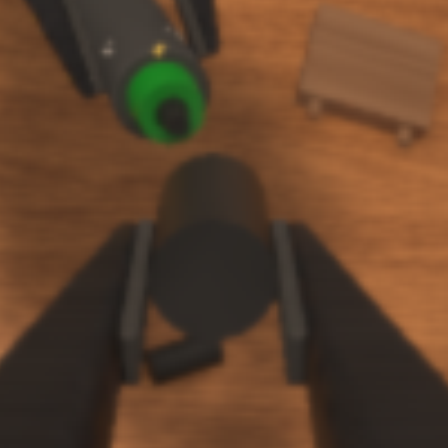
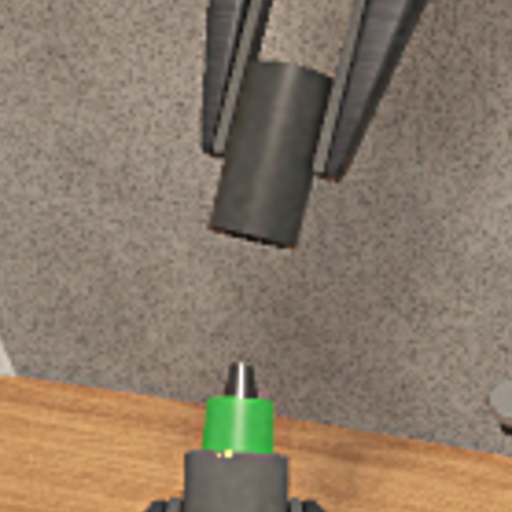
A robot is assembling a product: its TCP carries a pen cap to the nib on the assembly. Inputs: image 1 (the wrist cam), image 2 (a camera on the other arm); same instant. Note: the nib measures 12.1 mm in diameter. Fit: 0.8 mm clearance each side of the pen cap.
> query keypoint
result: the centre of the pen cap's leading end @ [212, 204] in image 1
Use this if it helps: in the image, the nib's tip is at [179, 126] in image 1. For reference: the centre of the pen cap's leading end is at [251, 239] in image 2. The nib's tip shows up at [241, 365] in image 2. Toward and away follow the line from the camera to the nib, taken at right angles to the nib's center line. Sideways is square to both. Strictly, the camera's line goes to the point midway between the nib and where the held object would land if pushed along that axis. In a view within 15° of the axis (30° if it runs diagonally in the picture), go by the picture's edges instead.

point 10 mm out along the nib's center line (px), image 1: [192, 150]
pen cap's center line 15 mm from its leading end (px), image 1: [212, 239]
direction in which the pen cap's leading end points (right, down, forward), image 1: [-0.01, -0.38, 0.93]
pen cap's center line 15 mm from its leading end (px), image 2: [272, 155]
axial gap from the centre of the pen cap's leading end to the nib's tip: 2.23 cm
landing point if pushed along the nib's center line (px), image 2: [245, 368]
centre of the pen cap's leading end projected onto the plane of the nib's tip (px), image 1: [181, 146]
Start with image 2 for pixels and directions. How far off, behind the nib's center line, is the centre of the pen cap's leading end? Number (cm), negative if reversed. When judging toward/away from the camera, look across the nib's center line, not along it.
+0.33
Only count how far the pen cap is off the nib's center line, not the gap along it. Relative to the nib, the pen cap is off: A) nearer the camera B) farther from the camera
B
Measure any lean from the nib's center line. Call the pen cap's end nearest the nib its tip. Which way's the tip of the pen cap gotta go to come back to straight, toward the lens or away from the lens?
Toward
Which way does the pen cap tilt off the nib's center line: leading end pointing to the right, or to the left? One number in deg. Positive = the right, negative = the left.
-11
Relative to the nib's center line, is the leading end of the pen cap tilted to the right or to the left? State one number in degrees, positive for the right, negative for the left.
-11
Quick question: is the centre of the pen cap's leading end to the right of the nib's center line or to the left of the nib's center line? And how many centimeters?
right, 0.06 cm
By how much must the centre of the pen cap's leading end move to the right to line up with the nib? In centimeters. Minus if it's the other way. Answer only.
-0.06
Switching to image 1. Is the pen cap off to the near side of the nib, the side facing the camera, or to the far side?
far
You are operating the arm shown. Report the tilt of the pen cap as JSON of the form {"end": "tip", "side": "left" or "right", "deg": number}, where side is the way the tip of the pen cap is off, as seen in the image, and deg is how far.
{"end": "tip", "side": "right", "deg": 8}
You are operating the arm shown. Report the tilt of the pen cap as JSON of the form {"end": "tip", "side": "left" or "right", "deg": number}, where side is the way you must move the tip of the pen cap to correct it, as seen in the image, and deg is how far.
{"end": "tip", "side": "left", "deg": 8}
